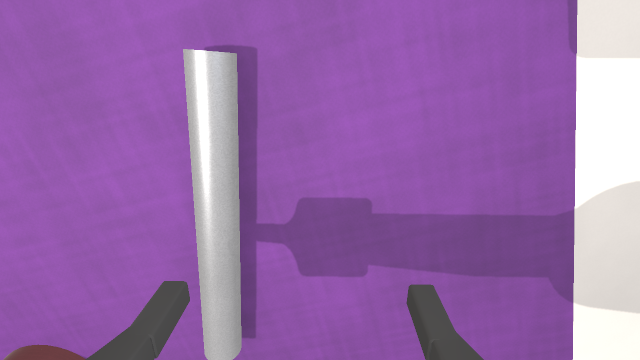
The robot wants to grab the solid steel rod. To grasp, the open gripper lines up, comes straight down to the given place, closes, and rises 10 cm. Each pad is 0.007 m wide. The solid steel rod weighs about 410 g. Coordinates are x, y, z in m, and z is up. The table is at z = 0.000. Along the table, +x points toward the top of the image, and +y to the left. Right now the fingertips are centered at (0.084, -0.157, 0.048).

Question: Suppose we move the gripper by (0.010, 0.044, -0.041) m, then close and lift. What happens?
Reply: It's held firmly, and lifts cleanly.
